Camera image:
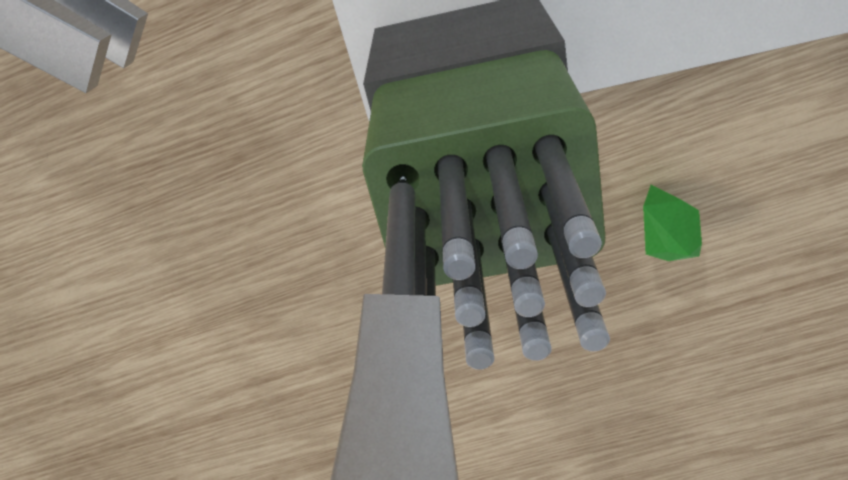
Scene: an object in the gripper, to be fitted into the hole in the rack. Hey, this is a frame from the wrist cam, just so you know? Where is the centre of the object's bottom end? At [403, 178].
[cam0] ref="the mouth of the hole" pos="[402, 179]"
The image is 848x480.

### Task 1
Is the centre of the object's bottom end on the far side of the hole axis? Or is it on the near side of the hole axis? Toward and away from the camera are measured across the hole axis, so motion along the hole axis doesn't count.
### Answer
near side
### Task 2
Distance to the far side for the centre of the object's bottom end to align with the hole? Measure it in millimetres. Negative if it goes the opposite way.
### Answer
1.0
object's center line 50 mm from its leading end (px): [398, 274]
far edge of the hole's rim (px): [402, 193]
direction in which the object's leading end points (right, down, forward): [0.00, -0.54, 0.84]
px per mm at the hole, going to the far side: 3.0
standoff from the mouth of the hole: 1.2 mm
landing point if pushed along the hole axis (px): [403, 176]
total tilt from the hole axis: 0.2°
